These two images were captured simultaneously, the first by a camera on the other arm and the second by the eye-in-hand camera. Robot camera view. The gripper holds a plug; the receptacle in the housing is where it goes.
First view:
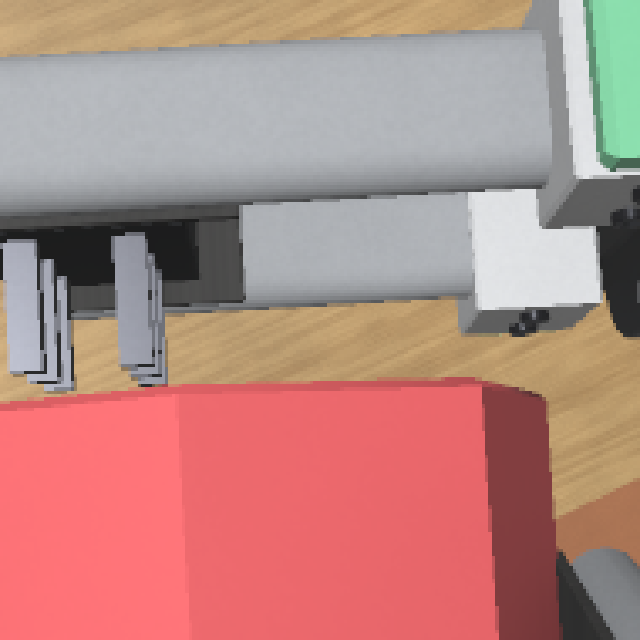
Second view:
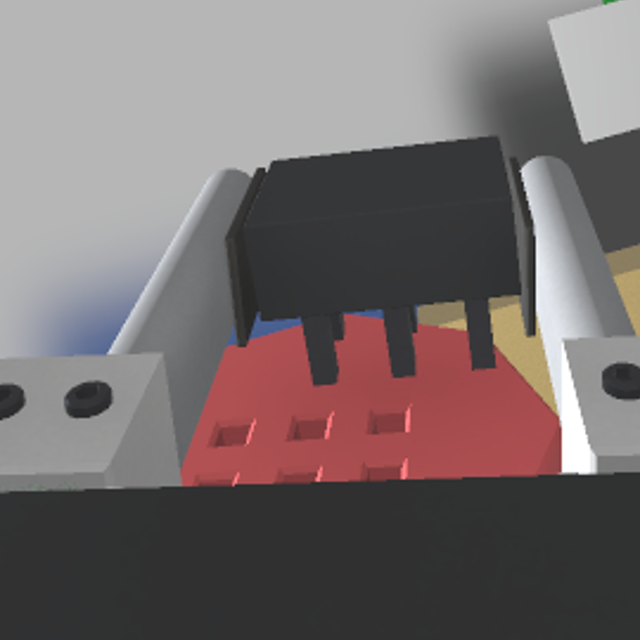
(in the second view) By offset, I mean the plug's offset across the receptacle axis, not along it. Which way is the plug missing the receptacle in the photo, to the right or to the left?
It's missing it to the right.
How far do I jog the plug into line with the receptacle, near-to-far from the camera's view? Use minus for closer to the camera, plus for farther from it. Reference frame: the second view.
-12.6 mm
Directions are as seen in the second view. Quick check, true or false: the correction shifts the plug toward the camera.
True
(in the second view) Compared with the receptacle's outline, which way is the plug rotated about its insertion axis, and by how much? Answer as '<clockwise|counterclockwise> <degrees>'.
counterclockwise 1.5
